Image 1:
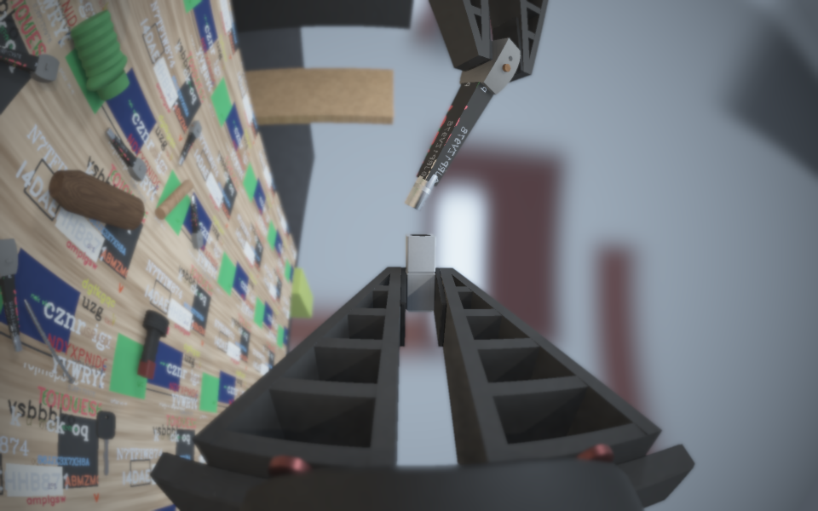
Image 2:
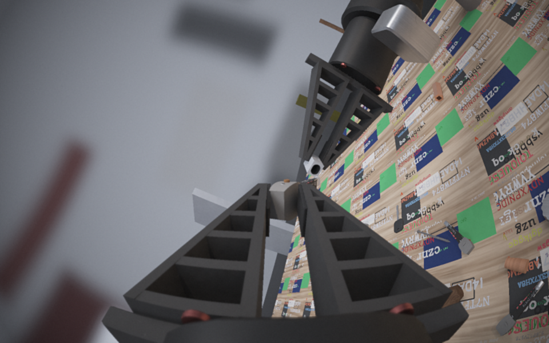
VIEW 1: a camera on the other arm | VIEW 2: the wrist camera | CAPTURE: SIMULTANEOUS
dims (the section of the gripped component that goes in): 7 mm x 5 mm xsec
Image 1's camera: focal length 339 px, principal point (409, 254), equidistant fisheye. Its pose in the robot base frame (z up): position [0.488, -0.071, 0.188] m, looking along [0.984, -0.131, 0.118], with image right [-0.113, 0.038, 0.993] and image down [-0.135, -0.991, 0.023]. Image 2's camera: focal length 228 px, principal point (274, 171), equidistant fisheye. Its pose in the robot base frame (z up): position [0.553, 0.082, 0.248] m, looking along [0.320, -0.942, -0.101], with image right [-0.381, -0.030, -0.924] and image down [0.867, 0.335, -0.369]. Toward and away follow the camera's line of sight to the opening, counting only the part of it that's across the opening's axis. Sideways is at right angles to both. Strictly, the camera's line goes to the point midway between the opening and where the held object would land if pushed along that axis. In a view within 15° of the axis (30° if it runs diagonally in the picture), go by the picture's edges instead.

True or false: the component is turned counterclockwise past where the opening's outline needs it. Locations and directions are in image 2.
True
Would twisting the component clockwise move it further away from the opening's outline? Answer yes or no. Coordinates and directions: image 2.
No
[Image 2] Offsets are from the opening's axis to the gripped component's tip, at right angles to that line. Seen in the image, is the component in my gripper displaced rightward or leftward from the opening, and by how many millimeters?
Leftward, 2 mm
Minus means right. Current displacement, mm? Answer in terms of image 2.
2 mm
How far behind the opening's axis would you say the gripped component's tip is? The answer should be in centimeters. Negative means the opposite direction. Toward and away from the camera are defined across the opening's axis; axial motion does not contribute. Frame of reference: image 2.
+0.5
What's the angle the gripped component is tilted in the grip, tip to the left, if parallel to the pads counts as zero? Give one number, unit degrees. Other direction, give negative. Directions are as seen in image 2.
-25
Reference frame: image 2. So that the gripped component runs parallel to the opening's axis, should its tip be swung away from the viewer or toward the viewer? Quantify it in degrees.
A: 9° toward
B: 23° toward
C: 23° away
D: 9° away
B
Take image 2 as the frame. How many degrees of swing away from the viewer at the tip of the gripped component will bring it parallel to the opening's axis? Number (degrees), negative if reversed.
-23
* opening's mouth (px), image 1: (420, 235)
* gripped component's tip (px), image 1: (411, 207)
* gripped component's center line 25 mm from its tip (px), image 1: (447, 142)
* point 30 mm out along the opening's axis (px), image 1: (421, 141)
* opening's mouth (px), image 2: (315, 169)
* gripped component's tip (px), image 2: (317, 181)
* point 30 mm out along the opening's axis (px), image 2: (323, 185)
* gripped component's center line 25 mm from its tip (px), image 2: (306, 187)
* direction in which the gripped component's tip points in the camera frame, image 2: [0.43, -0.12, 0.90]
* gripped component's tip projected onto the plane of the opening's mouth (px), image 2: (315, 176)
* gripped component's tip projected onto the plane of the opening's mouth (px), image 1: (411, 233)
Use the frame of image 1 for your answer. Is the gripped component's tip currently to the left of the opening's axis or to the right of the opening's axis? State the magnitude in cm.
0.3 cm left
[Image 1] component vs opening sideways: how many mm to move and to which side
3 mm, right
